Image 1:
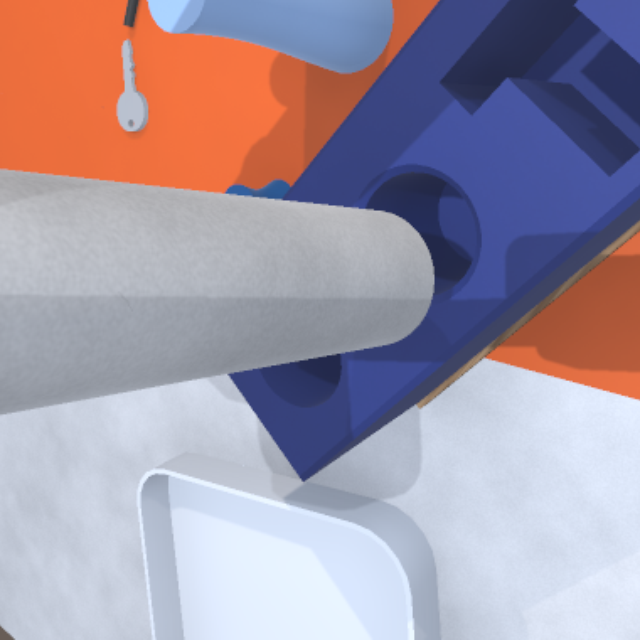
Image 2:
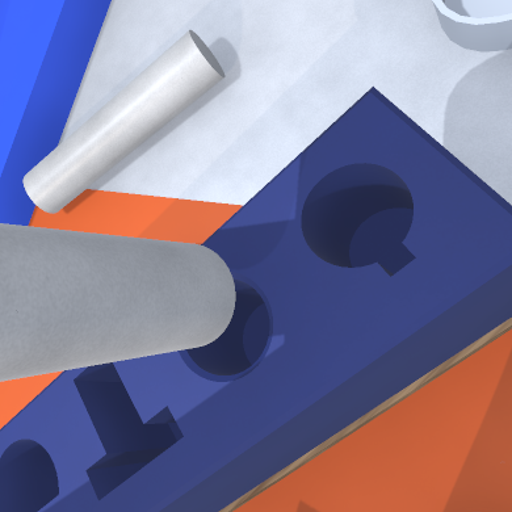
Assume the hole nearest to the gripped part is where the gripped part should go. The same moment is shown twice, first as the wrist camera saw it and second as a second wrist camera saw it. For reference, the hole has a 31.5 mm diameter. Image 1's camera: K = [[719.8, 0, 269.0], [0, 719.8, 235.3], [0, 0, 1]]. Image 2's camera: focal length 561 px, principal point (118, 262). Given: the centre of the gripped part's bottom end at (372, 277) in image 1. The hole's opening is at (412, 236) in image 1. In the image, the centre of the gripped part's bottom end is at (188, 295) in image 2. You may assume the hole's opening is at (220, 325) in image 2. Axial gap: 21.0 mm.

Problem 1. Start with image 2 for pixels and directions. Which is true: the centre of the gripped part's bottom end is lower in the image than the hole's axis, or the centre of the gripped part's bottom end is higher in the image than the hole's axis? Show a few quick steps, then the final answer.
Tip at (188, 295), hole at (220, 325)
Gap along the axis ≈ 21.0 mm
Pushed straight in, it lands at (222, 304)
Its miss has a component of 20.5 px up in the image
Scale that way ≈ 3.11 px/mm
Offset = 20.5 / 3.11 = 6.6 mm
=> Higher
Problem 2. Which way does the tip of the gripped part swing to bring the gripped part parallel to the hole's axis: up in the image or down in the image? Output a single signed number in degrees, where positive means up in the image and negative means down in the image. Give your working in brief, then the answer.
Tip at (188, 295)
50 mm back along its center line: (71, 299)
If it were straight, that would be at (73, 263)
The difference has a component of 35.6 px down in the image
At about 4.44 px/mm, that's 35.6 / 4.44 = 8.0 mm
Its rear end leans asin(8.0 / 50) = 9° that way, so its tip points up in the image
=> -9
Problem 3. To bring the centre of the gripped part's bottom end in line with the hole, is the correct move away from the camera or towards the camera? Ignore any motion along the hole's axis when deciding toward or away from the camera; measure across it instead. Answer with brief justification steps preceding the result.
Image 2: tip at (188, 295), hole at (220, 325)
Image 1: tip at (372, 277), hole at (412, 236)
Let g be the gap along the axis, d the offset away from image 2's camera, and s the offset downward in image 2
s ≈ -6.6 mm
In image 2 it looks 10.9 mm out along the axis: 0.48 g + 0.88 d + 0.03 s = 10.9
In image 1 it looks 11.3 mm out along the axis: 0.47 g - 0.81 d - 0.36 s = 11.3
Solving: g = 21.0 mm, d = 1.2 mm
=> Towards
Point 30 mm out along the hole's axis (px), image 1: (348, 254)
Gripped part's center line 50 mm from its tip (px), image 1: (223, 282)
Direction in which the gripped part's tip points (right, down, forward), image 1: [0.62, 0.03, 0.78]
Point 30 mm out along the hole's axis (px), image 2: (169, 314)
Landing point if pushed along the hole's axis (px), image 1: (414, 262)
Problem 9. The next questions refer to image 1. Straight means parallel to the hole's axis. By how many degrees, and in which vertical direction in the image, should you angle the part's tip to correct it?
9° up
